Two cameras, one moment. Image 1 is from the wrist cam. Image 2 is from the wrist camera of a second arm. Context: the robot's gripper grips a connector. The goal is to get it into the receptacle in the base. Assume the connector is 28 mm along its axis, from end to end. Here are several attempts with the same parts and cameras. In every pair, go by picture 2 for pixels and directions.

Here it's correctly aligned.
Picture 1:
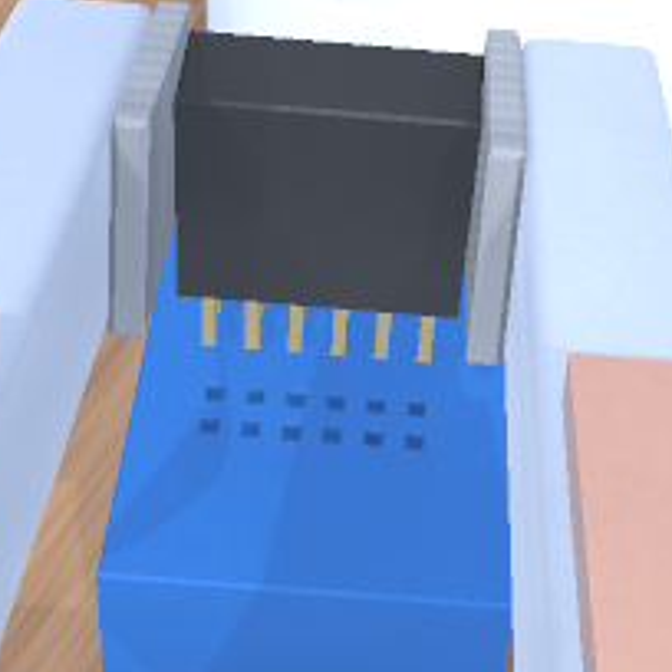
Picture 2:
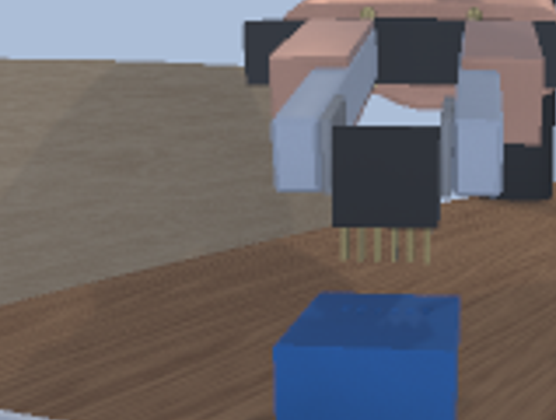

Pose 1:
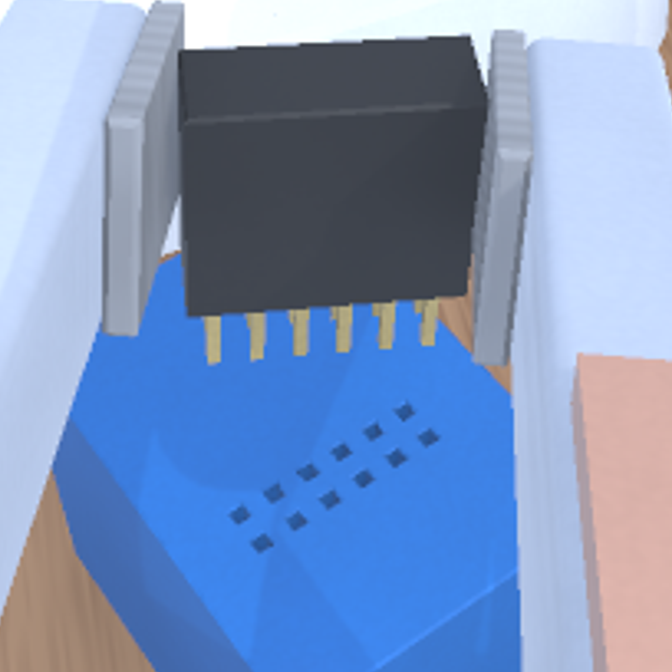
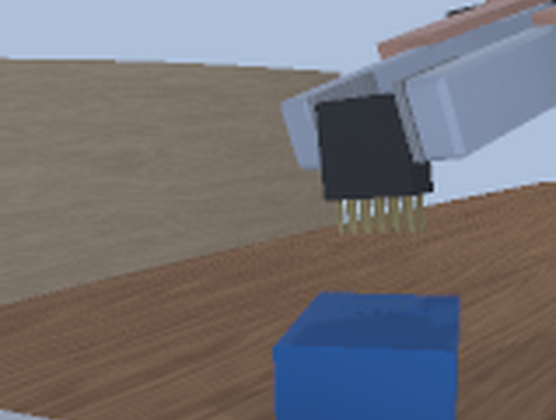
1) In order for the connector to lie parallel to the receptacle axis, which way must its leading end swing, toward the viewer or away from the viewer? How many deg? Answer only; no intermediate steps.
away, 2°
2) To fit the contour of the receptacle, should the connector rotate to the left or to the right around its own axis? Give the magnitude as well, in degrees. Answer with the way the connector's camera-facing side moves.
right, 27°
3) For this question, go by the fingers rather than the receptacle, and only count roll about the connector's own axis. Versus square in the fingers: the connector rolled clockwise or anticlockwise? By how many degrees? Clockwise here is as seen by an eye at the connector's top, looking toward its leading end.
anticlockwise, 12°
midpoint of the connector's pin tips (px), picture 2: (381, 232)
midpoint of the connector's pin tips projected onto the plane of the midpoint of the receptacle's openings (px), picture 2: (380, 312)
